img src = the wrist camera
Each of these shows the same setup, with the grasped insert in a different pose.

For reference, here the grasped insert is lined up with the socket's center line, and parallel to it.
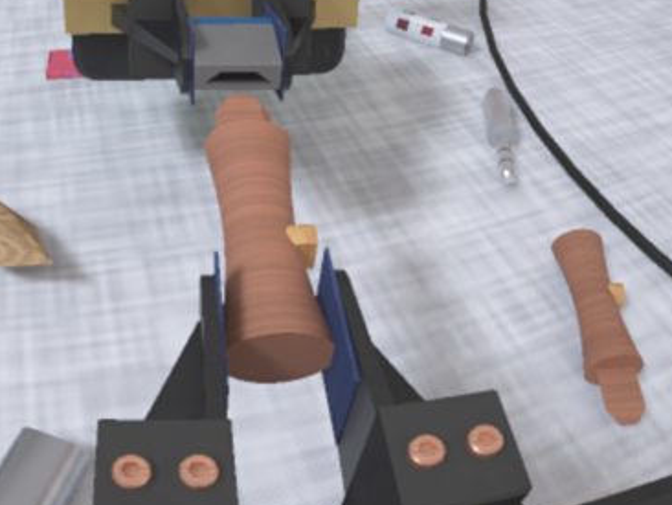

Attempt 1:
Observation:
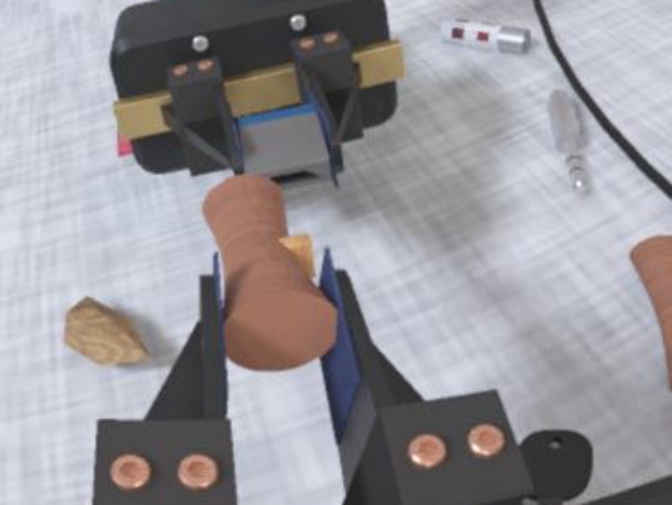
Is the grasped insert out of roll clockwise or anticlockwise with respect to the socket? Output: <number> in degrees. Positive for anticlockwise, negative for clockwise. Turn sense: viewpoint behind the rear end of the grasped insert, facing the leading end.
-4
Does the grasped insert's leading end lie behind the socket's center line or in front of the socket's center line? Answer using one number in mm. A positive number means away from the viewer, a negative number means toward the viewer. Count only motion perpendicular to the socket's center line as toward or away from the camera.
-3.7
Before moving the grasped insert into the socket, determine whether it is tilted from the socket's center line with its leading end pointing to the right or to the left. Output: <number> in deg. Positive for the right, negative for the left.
-4
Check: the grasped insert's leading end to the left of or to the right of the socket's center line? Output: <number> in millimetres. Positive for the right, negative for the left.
-14.0
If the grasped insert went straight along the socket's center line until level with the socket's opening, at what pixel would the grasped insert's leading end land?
(235, 176)

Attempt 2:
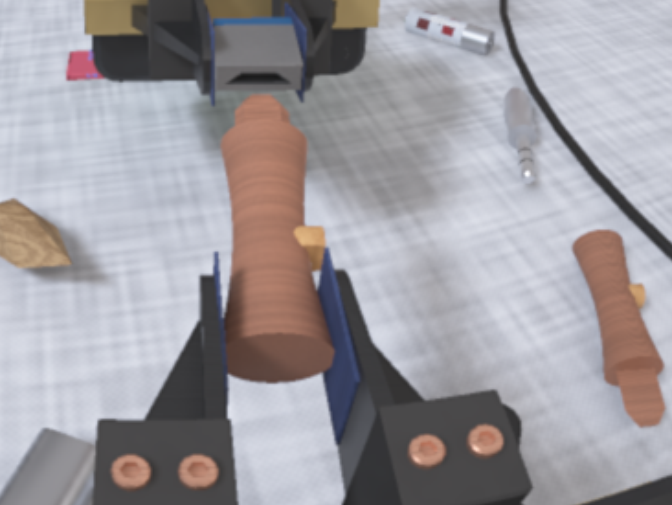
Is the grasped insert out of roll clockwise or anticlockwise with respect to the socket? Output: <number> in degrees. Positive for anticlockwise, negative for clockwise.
-1
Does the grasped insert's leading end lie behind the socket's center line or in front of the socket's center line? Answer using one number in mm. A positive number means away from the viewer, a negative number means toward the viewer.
0.2
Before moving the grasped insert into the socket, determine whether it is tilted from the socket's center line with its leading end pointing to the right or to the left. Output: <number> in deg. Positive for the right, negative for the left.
3
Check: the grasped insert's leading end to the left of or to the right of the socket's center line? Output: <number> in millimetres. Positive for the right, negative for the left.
0.0
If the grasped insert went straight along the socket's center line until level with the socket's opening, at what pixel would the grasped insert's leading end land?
(258, 79)

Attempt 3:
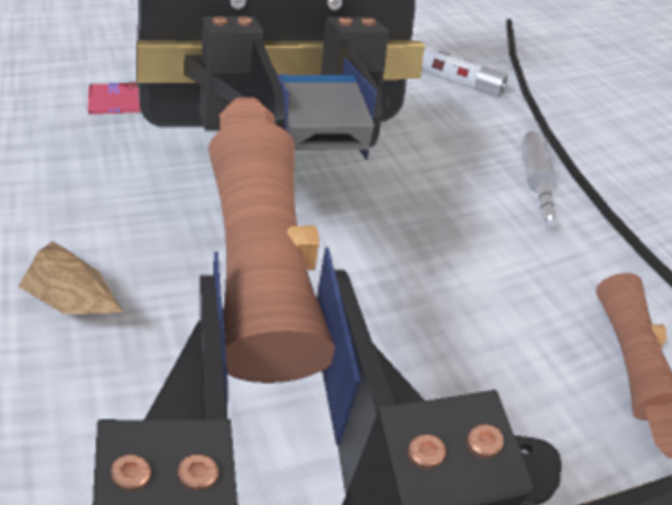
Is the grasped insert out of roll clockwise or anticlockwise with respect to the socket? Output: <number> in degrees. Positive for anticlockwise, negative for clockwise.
2
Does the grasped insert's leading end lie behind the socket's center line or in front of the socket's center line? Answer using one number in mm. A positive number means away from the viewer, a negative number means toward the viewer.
-19.2
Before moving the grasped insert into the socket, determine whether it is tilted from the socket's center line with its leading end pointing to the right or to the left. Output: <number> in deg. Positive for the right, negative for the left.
1
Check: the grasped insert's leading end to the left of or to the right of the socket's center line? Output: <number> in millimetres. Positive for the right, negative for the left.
-19.1
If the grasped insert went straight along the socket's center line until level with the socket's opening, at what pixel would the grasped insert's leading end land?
(245, 98)

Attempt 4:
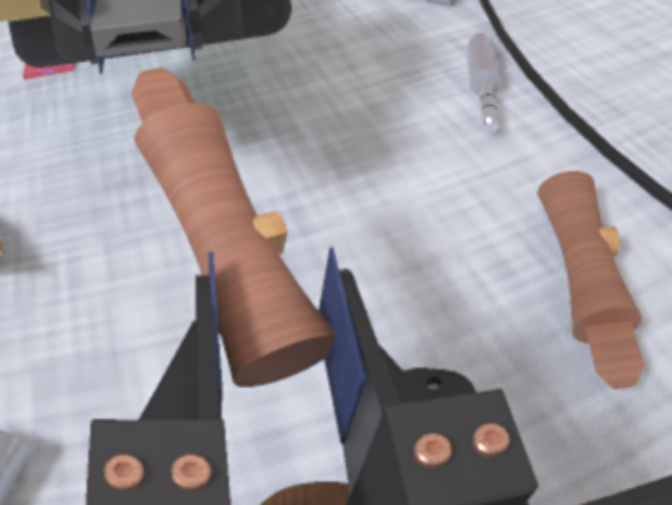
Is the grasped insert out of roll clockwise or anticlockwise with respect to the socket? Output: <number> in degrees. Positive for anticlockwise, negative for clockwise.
-8
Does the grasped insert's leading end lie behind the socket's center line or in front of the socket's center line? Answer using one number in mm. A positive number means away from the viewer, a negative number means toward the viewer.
2.3
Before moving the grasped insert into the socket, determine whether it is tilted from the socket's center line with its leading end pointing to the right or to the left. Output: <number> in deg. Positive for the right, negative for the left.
-19
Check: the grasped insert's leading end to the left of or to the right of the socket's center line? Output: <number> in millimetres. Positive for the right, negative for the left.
4.0
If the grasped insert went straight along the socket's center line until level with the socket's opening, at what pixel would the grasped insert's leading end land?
(153, 47)

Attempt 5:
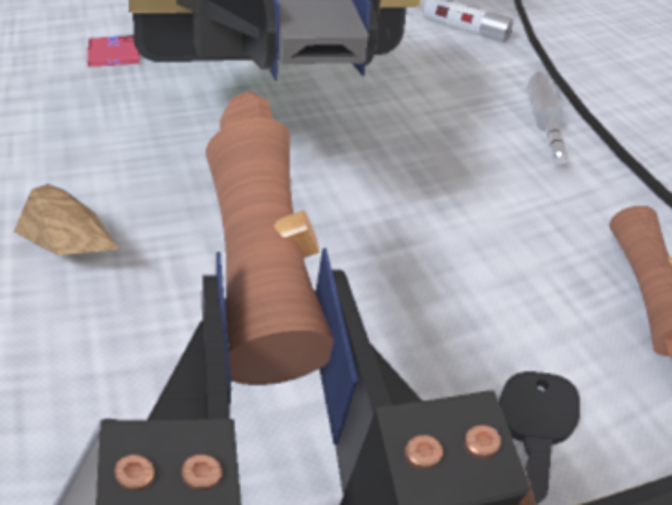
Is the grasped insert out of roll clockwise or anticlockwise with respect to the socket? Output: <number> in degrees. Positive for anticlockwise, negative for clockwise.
25
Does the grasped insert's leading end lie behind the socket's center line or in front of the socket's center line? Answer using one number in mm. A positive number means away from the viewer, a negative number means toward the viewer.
2.0
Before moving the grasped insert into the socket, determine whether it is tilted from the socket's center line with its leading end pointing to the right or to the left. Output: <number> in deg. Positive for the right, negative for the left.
0
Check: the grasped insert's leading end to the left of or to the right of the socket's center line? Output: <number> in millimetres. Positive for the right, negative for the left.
-23.4
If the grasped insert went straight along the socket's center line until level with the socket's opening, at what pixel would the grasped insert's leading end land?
(238, 78)

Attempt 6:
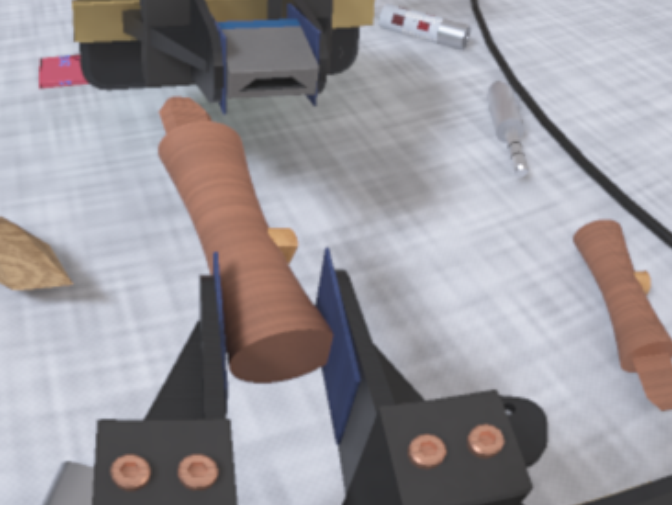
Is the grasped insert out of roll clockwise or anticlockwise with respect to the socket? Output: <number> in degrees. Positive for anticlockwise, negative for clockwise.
-15
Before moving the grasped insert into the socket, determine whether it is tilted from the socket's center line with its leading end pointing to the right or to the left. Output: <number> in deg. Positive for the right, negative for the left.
-8
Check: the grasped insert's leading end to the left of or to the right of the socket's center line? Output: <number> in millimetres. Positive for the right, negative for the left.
-23.2
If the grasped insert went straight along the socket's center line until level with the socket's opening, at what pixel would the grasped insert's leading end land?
(180, 97)

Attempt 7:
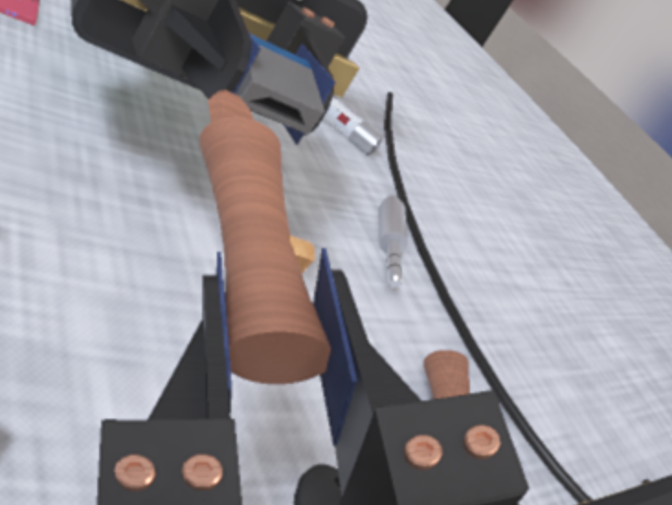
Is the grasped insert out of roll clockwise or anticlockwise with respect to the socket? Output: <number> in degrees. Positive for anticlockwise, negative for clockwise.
-1
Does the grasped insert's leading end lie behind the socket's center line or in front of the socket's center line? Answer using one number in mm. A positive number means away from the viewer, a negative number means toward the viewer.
-9.3
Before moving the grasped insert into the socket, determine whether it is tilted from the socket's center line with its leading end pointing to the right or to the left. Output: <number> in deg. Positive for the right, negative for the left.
-1
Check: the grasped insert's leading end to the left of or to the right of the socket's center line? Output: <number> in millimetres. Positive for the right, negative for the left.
-11.8
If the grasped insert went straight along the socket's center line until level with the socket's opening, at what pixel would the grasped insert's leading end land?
(230, 87)
